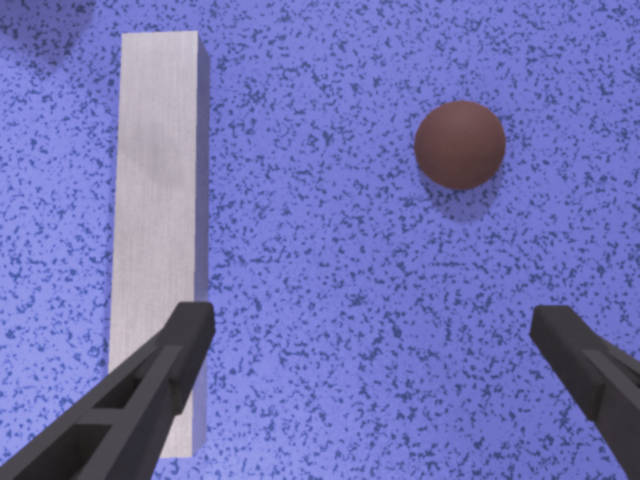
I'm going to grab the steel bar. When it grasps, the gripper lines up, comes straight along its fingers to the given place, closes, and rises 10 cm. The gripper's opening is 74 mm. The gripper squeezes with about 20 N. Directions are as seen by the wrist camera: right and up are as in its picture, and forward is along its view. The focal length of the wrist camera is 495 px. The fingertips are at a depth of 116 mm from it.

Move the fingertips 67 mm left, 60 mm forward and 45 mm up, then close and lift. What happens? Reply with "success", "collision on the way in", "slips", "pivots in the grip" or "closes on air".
success

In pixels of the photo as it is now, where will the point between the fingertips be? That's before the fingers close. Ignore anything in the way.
(166, 165)

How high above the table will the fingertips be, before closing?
8 mm

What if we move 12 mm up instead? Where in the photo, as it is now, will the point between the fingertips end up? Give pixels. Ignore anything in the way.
(371, 267)
